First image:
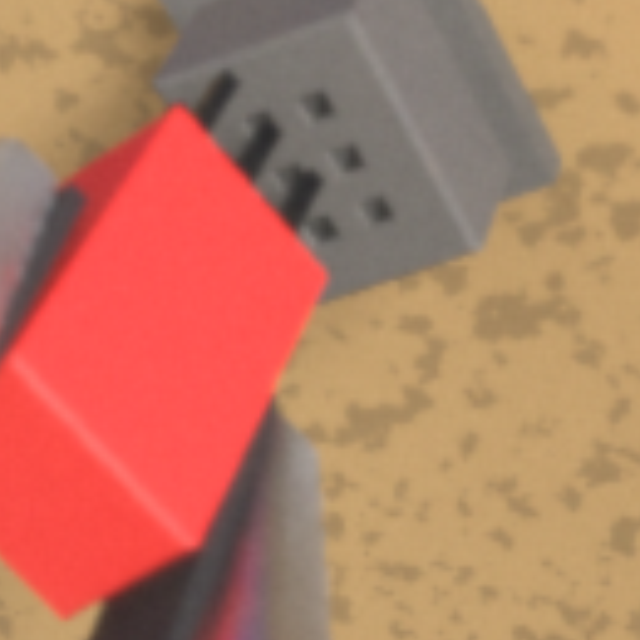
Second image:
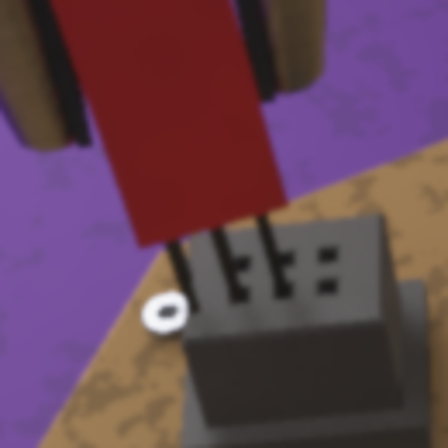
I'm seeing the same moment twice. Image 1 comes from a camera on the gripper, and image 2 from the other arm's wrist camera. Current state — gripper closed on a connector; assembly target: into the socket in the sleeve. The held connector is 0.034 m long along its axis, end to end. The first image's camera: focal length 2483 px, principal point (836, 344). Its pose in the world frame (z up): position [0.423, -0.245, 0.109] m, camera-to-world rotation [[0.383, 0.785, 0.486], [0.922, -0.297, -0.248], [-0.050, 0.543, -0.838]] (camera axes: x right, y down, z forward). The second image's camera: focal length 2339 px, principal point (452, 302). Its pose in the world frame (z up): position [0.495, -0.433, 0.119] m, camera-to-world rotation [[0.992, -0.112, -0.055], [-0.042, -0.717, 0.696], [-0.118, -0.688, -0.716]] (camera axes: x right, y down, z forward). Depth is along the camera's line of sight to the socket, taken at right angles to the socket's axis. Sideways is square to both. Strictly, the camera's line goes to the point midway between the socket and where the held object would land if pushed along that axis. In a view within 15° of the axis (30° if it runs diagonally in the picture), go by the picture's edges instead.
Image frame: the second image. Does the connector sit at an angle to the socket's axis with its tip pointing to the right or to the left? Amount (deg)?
2° right
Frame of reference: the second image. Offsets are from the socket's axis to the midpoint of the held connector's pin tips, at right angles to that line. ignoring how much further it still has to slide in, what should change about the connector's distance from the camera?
make it farther
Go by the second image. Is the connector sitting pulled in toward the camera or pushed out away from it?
Pulled in toward the camera, 1.3 mm.
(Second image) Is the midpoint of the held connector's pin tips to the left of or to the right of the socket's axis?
left
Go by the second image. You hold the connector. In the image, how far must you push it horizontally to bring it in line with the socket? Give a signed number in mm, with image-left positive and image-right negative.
-4.0 mm
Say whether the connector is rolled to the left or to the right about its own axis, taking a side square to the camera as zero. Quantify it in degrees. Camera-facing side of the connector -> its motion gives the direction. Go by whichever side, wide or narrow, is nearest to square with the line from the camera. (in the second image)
2° left
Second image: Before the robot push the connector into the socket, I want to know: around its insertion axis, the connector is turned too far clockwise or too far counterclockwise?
Too far counterclockwise
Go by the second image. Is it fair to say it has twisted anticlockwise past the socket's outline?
Yes
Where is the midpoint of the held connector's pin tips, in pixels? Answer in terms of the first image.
(245, 145)
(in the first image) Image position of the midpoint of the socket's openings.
(318, 171)
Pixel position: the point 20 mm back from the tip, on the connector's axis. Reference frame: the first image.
(133, 333)
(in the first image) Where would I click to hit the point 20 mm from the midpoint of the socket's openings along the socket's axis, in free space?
(226, 370)
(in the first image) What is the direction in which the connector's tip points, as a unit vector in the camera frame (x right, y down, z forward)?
[0.06, -0.52, 0.85]
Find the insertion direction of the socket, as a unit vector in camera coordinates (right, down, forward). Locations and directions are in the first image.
[0.05, -0.54, 0.84]
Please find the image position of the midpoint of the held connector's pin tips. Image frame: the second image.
(233, 281)
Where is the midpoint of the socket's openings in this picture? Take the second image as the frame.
(284, 274)
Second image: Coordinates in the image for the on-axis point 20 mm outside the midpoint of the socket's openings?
(237, 83)
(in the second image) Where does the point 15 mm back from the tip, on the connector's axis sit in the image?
(188, 139)
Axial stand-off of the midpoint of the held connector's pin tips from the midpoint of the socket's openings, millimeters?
1.9 mm
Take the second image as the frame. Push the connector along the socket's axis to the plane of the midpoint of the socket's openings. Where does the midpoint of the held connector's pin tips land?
(238, 298)
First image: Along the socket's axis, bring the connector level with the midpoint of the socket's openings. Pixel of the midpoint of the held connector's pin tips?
(254, 128)
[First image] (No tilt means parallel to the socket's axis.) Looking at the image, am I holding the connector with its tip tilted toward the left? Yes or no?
No
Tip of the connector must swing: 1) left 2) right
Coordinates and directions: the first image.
1
